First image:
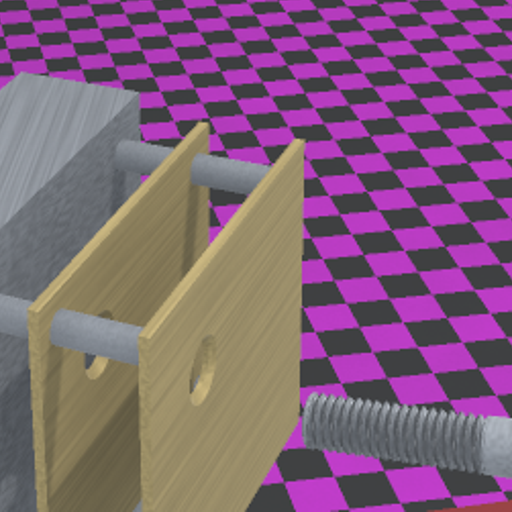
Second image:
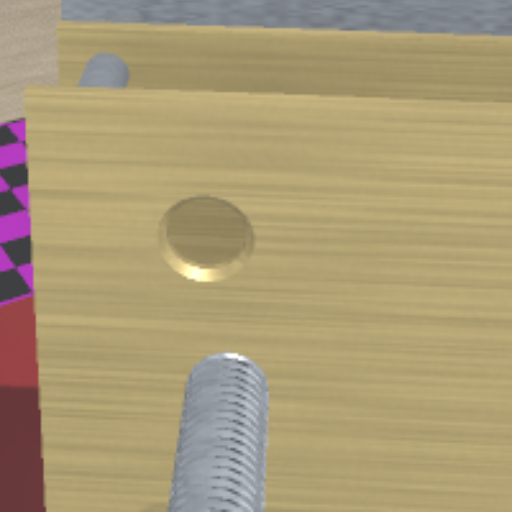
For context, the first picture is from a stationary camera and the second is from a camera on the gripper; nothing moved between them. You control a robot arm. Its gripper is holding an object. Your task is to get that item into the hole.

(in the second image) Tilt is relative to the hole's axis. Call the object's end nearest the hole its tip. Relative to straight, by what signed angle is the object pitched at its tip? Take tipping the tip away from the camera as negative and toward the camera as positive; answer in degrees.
-6°
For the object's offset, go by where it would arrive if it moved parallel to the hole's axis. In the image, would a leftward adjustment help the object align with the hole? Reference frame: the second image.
Yes
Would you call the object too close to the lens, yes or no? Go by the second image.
No
